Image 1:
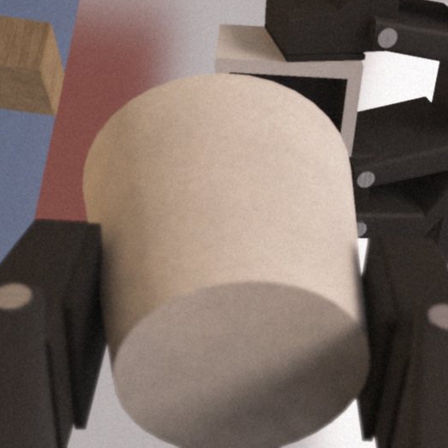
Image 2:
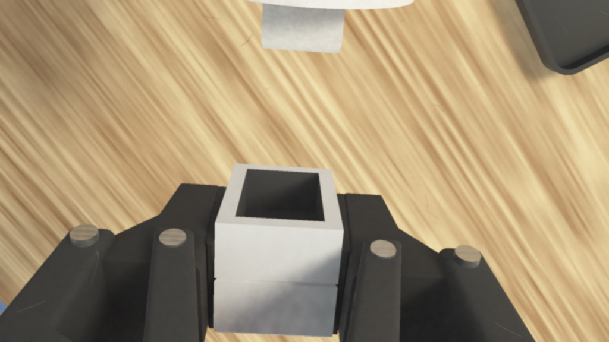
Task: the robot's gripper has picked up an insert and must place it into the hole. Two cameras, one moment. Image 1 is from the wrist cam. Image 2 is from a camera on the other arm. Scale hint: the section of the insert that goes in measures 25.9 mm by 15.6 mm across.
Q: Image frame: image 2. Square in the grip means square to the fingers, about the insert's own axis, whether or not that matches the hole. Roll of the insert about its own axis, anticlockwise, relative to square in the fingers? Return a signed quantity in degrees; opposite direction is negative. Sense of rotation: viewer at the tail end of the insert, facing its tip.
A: 0
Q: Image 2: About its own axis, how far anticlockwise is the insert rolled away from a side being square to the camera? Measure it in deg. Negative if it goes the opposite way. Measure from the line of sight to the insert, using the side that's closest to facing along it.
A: +1
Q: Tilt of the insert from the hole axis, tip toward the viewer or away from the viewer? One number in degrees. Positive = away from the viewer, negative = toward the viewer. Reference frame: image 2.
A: +6
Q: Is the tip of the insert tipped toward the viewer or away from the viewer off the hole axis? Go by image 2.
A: away
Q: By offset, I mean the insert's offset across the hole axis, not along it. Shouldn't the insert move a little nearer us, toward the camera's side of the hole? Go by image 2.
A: Yes
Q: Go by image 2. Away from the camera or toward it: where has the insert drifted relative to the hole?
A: Away from it
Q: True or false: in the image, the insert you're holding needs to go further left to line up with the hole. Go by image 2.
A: True
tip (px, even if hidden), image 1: (215, 161)
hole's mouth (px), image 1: (285, 109)
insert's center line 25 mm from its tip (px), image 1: (225, 232)
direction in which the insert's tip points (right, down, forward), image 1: [-0.11, -0.53, 0.84]
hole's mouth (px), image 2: (281, 192)
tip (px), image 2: (300, 37)
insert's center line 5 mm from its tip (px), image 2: (302, 14)
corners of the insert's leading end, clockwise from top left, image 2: (269, 24), (331, 29), (338, 53), (263, 48)
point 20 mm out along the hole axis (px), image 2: (287, 98)
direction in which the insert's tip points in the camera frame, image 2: [-0.07, 0.90, 0.44]
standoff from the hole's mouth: 30.6 mm
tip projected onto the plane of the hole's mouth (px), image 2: (291, 169)
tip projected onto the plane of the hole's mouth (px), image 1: (222, 97)
